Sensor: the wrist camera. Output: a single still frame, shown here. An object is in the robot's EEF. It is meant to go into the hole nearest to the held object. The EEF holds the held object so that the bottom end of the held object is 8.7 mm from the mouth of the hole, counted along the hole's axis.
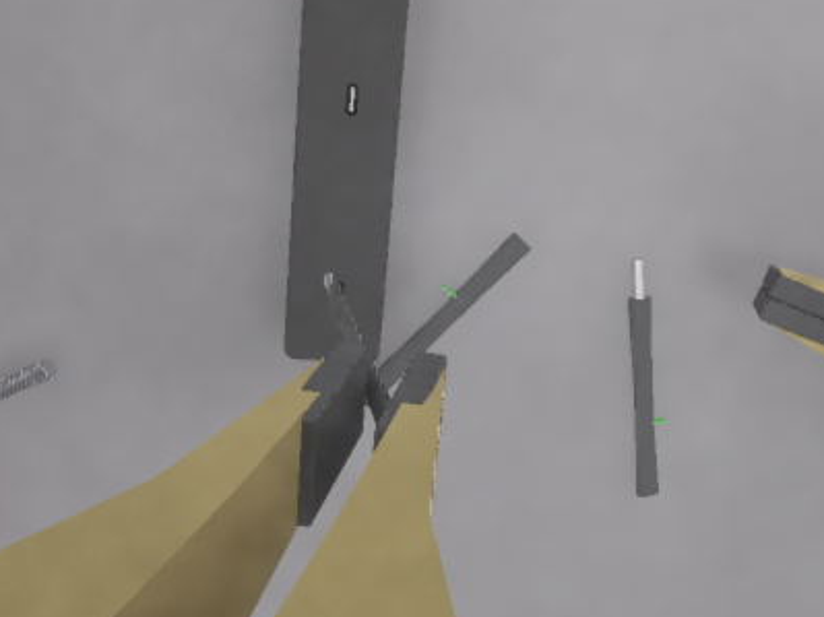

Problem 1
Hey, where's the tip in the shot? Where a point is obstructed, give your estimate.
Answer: x=328, y=279
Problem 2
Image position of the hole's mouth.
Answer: x=338, y=288
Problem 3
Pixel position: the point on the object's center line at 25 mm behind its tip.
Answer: x=341, y=310
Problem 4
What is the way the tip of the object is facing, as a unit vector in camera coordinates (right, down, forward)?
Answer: [-0.36, -0.25, 0.90]
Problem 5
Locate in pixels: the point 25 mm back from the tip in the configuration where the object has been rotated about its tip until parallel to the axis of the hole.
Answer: x=317, y=310
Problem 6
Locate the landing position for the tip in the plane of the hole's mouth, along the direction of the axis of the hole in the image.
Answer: x=331, y=270
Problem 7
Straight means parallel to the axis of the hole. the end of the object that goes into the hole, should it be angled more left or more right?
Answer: right
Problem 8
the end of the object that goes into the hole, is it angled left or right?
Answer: left
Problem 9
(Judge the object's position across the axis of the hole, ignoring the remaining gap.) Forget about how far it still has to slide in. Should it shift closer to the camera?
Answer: No
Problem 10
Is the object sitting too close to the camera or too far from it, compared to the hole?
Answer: Too close
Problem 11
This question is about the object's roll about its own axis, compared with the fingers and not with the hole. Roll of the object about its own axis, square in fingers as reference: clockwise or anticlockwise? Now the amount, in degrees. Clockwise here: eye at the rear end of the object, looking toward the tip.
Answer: Unclear from this view: probably between 32° clockwise and 8° anticlockwise. A closer look or another angle would help.
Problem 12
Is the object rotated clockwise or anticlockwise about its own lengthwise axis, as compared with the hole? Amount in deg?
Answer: Hard to tell from this view: somewhere between 6° clockwise and 33° anticlockwise. A closer look or another angle would help.
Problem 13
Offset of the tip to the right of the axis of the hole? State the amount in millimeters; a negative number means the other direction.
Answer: -3.4
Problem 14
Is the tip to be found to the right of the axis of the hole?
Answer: No
